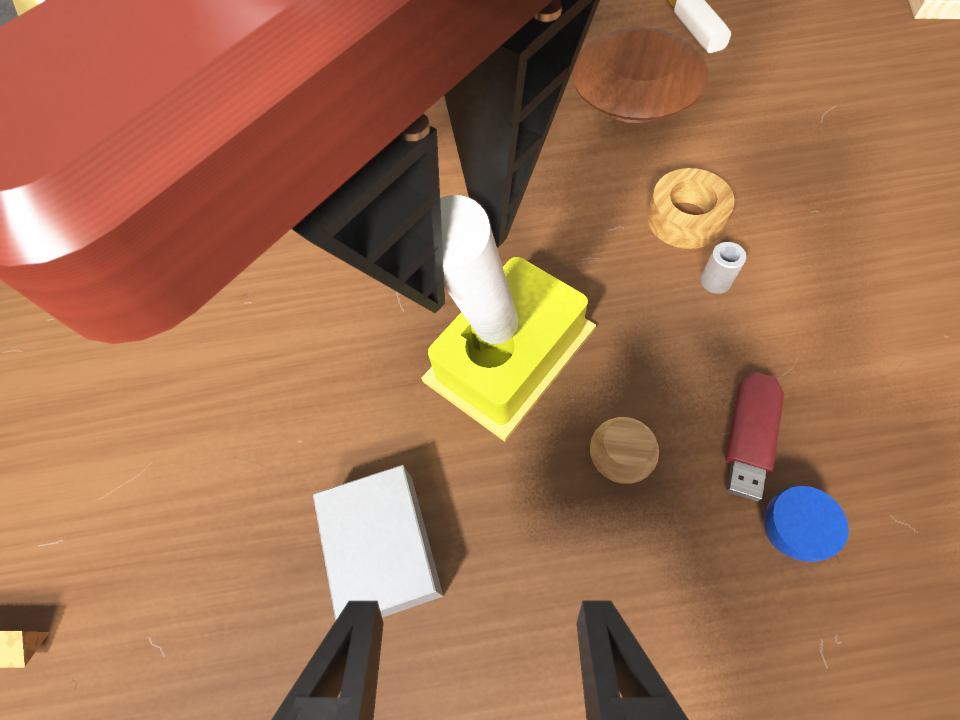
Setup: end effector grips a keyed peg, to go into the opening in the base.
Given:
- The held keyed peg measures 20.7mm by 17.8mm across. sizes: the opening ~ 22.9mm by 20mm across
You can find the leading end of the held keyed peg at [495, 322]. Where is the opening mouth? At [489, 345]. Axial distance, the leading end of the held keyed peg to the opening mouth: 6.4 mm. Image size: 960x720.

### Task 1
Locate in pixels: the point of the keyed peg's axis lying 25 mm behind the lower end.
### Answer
[488, 306]
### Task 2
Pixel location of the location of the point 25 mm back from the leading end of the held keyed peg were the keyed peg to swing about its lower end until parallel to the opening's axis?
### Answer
[492, 286]
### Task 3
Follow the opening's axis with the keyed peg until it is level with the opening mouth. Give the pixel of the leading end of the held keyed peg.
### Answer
[496, 330]
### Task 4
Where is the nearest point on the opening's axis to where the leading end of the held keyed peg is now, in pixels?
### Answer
[489, 337]
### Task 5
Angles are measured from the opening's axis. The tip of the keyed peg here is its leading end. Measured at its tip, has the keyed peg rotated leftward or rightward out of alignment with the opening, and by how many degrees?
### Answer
Rightward, 5.3°
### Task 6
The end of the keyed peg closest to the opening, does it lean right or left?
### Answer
It leans right.
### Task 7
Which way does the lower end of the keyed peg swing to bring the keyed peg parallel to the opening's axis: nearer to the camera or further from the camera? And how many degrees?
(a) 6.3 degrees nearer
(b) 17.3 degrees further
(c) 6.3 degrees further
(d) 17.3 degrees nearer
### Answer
d
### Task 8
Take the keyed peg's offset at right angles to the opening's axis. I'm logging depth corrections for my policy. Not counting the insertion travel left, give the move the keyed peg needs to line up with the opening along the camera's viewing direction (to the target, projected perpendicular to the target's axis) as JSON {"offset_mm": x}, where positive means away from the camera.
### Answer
{"offset_mm": -6.9}
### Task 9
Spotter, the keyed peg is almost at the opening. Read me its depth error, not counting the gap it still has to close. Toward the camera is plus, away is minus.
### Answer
-6.9 mm
